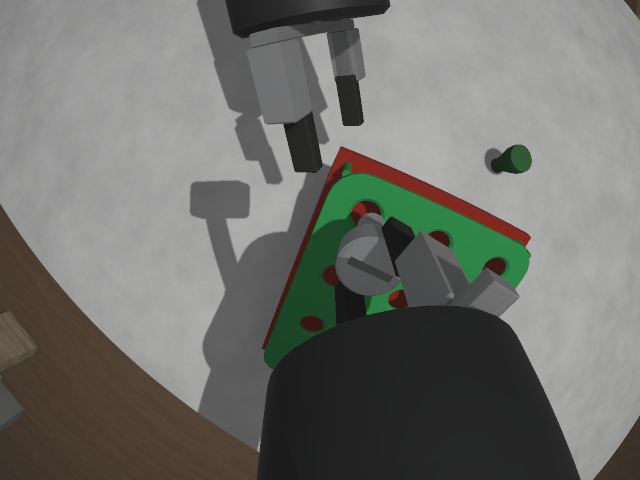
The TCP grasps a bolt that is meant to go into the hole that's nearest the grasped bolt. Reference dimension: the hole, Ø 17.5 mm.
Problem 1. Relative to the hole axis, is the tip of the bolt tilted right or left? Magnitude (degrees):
Right, 2°
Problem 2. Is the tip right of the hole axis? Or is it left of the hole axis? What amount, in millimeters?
Right, 3.0 mm
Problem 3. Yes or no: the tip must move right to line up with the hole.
No
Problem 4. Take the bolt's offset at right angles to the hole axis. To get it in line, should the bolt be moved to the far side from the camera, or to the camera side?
To the camera side, 2.7 mm.
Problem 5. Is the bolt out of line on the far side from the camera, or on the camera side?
On the far side from the camera, 2.7 mm.
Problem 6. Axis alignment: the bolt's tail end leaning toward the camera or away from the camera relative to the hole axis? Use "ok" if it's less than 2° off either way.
ok
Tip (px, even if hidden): (371, 225)
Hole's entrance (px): (366, 215)
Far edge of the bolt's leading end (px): (372, 237)
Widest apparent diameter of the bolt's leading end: 26 px
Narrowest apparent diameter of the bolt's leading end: 24 px
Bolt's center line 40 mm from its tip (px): (370, 262)
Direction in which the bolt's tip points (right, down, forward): [0.15, -0.44, 0.89]
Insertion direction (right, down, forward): [0.12, -0.45, 0.88]
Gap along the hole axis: 7.2 mm
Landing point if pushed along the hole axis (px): (371, 220)
